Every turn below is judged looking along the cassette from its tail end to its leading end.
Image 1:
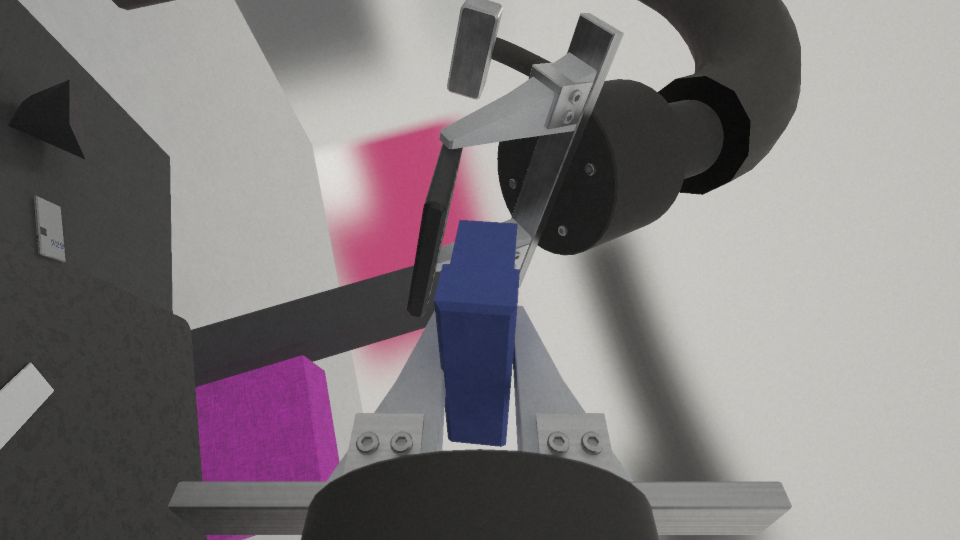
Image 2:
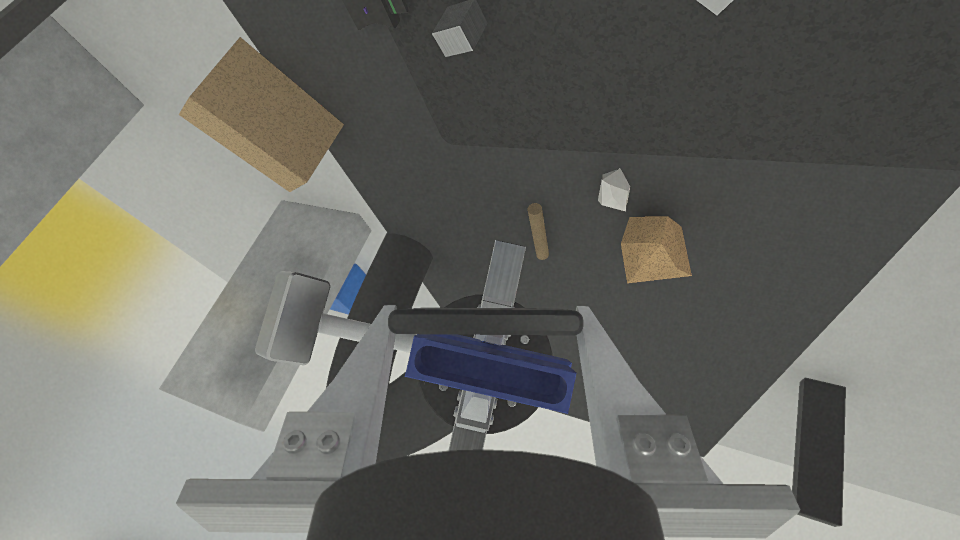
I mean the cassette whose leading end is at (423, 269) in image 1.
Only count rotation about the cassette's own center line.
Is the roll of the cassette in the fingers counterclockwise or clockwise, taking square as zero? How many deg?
0 degrees

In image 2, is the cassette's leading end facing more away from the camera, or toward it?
away
